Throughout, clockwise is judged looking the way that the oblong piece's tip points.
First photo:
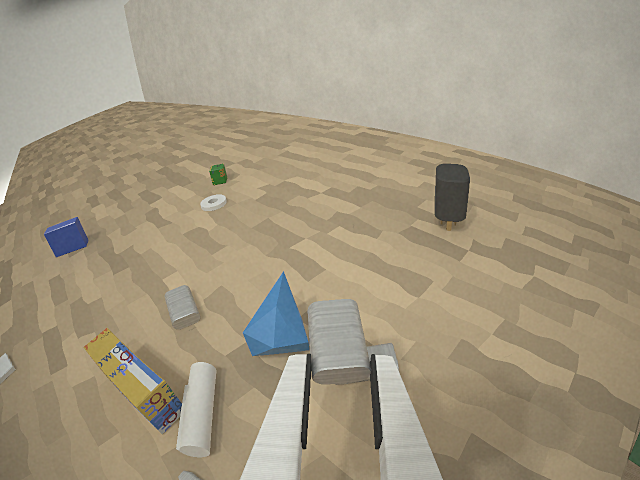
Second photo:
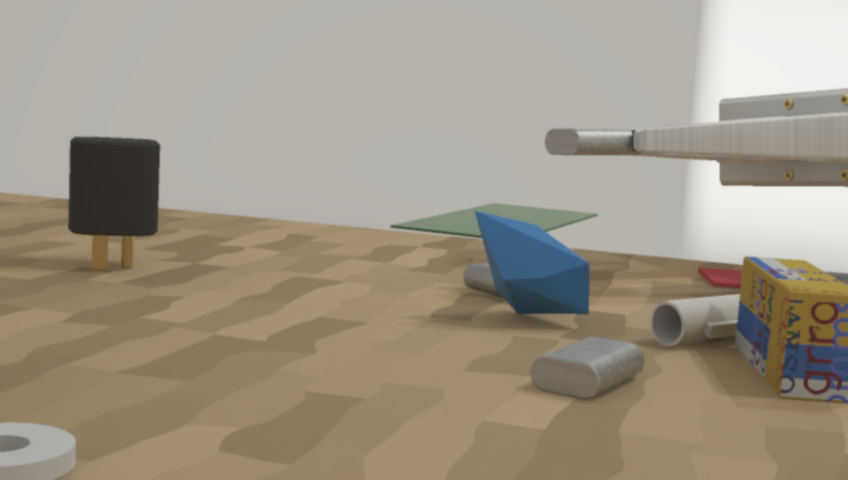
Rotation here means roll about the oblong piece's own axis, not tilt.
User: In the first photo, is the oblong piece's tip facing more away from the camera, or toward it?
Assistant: away
